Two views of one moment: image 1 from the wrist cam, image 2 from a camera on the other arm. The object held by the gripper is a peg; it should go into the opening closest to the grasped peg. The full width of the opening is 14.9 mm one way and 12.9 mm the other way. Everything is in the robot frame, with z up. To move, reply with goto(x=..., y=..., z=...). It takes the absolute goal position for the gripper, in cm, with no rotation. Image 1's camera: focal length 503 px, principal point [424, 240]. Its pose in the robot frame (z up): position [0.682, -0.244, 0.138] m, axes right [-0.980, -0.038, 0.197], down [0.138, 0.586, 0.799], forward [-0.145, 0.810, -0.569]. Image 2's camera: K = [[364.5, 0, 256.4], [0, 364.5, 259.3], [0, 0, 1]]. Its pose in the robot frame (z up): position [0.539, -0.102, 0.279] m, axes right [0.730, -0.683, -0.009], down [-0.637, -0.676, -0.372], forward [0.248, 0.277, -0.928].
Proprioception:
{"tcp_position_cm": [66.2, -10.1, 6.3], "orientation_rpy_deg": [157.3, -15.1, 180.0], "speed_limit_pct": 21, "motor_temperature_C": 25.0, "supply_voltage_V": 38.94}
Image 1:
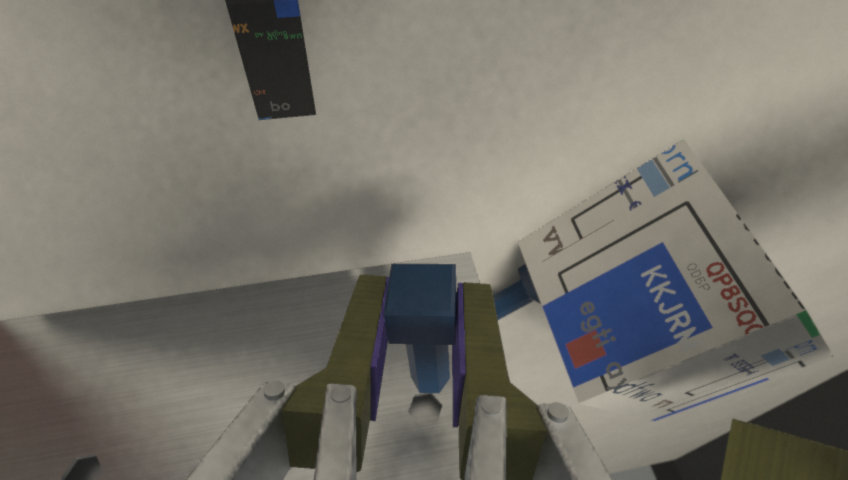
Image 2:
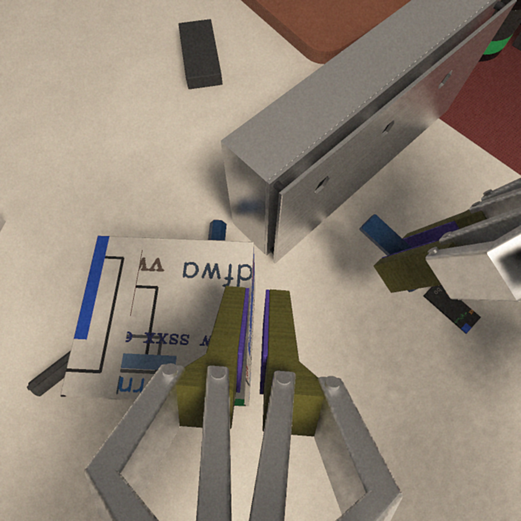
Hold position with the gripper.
goto(x=66.2, y=-10.1, z=6.3)

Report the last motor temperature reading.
25.0 C
